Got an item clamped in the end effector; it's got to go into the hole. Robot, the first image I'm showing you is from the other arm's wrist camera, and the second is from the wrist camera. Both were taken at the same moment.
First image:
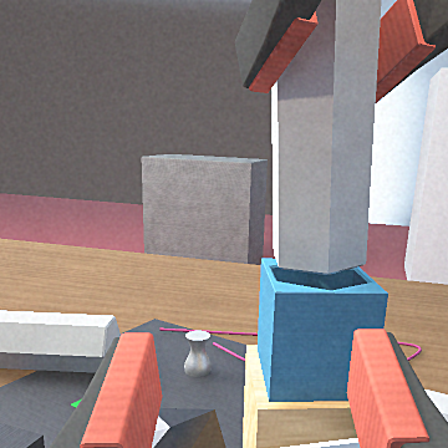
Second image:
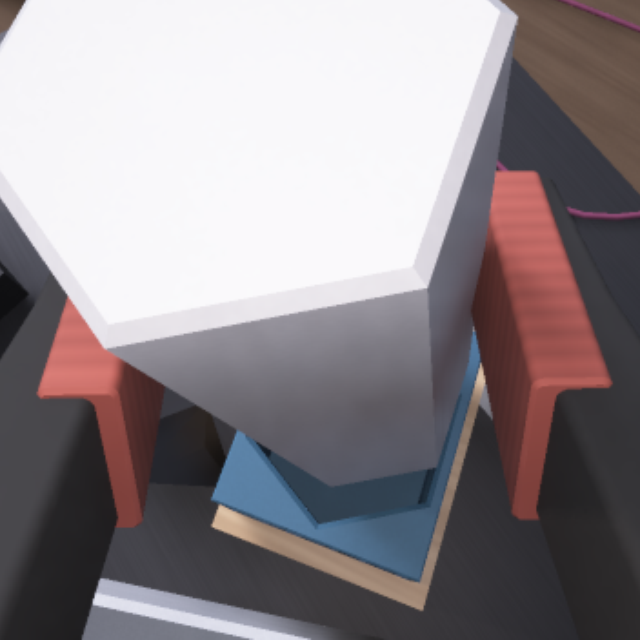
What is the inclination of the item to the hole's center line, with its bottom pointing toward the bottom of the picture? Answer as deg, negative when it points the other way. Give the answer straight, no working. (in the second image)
-1
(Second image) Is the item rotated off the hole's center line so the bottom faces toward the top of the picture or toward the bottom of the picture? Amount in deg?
1° up
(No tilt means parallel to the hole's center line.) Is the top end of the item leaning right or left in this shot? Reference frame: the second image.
Left.
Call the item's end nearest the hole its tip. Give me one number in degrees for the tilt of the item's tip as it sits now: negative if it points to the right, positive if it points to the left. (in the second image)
-4°
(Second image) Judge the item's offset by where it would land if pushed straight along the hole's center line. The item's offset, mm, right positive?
2.8 mm
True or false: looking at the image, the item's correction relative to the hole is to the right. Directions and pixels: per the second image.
False
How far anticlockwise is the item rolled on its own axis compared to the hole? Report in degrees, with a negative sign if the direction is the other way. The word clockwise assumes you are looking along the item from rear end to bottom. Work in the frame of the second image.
-1
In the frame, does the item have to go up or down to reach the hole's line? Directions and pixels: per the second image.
It has to go down in the frame.
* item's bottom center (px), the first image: (317, 260)
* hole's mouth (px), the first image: (318, 273)
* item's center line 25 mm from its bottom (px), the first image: (319, 203)
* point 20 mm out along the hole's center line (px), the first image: (322, 227)
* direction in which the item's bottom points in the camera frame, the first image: [0.02, 0.94, 0.35]
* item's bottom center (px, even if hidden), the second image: (367, 383)
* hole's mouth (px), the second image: (354, 415)
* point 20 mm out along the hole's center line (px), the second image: (353, 399)
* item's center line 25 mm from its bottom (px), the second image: (357, 361)
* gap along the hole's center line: 0.0041 m
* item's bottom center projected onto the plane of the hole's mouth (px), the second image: (367, 387)
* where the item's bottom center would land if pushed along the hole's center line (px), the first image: (317, 269)
